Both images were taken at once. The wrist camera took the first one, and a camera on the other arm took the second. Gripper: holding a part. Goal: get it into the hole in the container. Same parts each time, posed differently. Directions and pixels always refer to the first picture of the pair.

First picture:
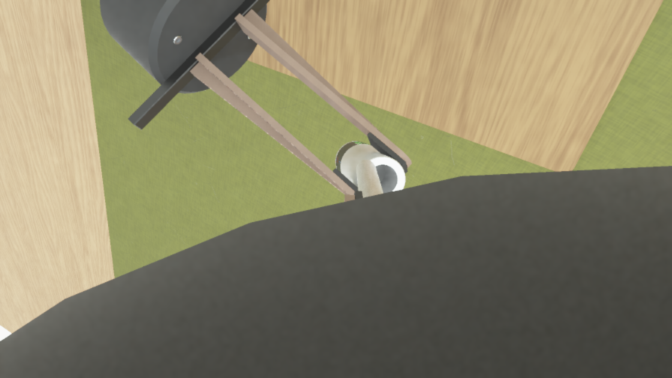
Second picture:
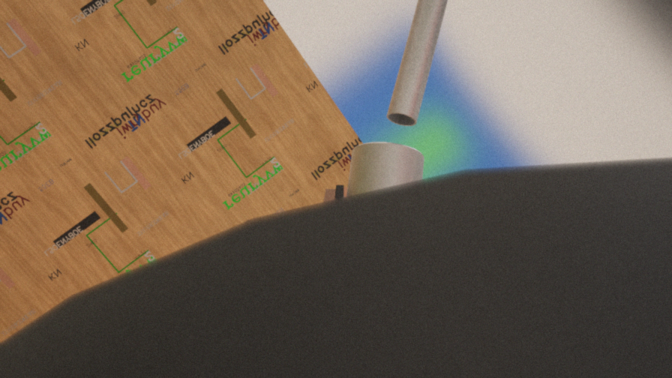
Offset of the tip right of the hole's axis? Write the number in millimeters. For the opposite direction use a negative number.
-8.5
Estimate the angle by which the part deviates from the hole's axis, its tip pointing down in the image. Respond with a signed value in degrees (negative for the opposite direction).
-5
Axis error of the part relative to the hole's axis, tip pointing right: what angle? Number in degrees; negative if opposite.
6
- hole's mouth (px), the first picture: [382, 179]

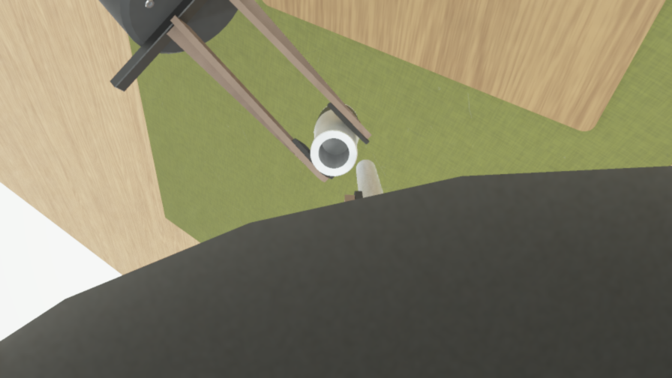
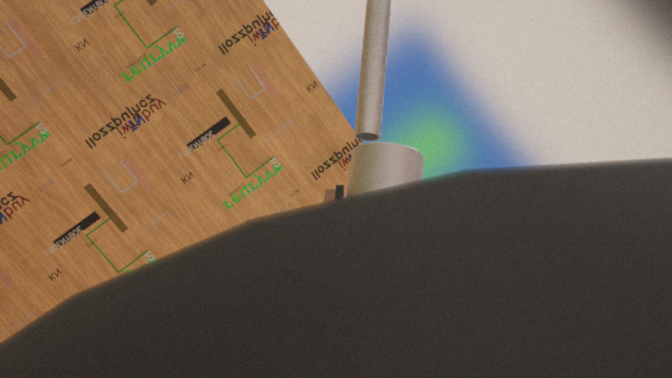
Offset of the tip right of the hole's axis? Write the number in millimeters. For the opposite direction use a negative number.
13.8
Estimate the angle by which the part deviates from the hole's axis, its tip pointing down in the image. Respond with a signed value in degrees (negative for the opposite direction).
2
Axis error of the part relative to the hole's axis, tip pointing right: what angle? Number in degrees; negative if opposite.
-1
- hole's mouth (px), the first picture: [333, 153]
